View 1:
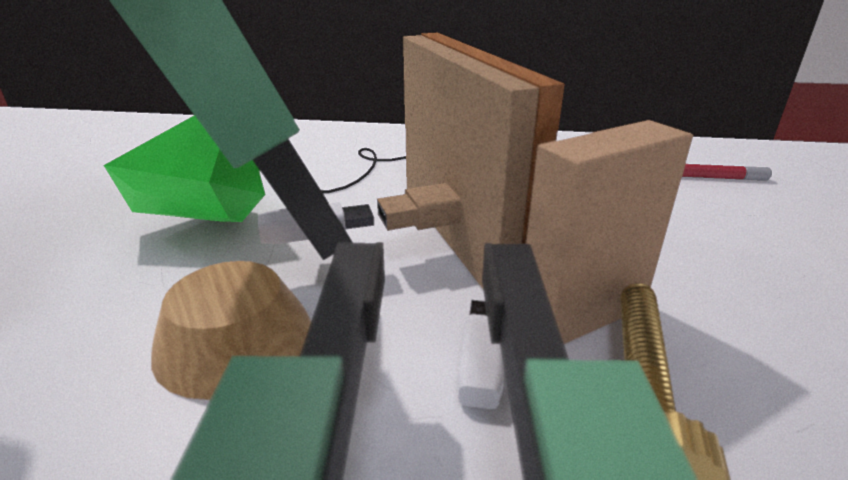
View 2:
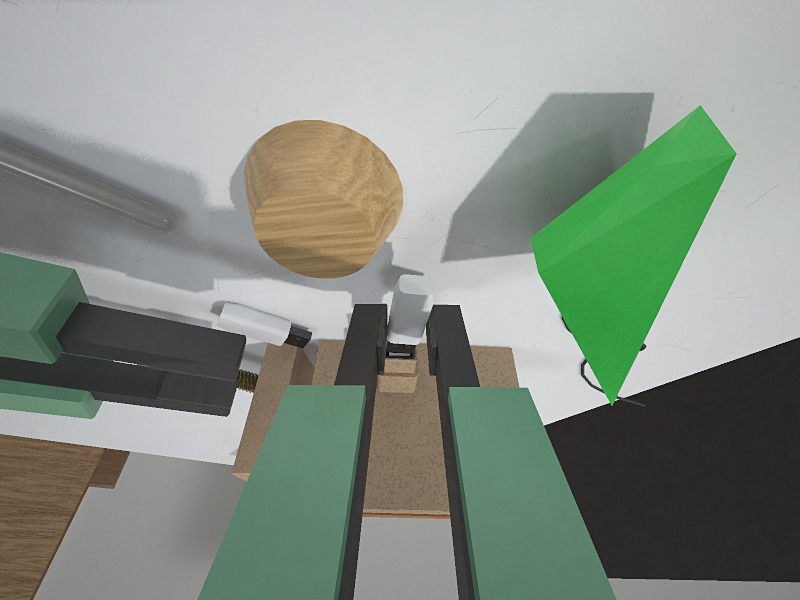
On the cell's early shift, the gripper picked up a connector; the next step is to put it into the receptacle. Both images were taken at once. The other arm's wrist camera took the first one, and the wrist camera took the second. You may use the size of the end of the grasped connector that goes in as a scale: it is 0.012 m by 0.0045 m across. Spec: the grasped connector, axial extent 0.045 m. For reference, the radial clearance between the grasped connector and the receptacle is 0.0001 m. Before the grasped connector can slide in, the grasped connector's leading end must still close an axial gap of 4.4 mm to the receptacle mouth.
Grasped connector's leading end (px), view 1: [371, 214]
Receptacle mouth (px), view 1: [382, 214]
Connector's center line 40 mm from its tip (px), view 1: [272, 227]
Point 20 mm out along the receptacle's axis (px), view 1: [334, 222]
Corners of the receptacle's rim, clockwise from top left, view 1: [377, 203], [385, 215], [386, 226], [378, 213]
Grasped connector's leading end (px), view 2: [400, 348]
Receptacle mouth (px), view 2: [399, 351]
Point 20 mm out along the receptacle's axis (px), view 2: [402, 327]
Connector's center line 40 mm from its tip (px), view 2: [414, 292]
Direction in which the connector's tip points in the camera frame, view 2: [-0.13, 0.60, 0.79]
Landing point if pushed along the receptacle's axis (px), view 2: [399, 353]
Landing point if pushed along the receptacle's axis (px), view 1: [381, 212]
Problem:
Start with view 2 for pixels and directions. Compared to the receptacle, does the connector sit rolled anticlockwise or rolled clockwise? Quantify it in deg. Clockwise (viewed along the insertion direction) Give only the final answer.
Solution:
0 deg
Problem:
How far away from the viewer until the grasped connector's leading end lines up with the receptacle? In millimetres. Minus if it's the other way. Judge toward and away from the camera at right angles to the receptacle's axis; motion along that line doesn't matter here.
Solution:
0.7
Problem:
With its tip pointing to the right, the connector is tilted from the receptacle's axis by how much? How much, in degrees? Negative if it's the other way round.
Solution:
-4
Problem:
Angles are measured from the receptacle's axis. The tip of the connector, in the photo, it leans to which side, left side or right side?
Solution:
left
